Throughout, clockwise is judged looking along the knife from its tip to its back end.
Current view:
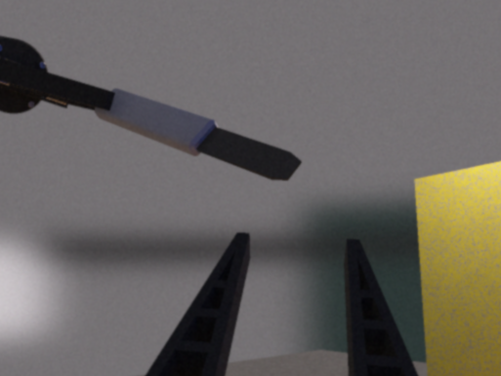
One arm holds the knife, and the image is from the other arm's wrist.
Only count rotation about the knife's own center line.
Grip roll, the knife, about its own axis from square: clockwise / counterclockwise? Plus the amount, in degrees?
clockwise, 31°
